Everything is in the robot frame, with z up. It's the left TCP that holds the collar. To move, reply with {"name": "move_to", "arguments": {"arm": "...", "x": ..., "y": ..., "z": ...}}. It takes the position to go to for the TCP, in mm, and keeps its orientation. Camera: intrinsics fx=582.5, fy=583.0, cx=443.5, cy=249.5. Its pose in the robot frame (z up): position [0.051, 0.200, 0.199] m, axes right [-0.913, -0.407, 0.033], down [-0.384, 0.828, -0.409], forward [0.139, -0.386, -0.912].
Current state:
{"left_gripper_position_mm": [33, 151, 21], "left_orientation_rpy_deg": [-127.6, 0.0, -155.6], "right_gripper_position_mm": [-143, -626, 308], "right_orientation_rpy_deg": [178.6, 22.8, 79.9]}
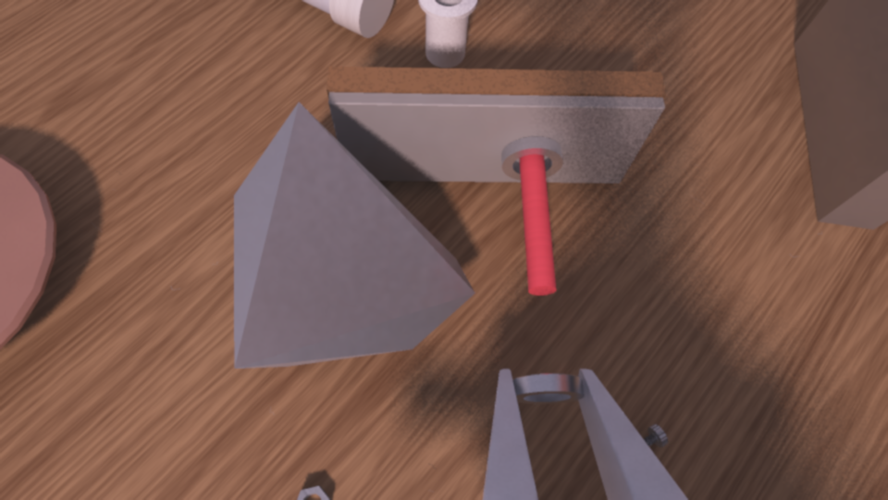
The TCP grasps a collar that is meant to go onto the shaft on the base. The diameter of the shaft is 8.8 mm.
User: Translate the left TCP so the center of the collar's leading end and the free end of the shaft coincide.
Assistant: {"name": "move_to", "arguments": {"arm": "left", "x": 44, "y": 124, "z": 20}}
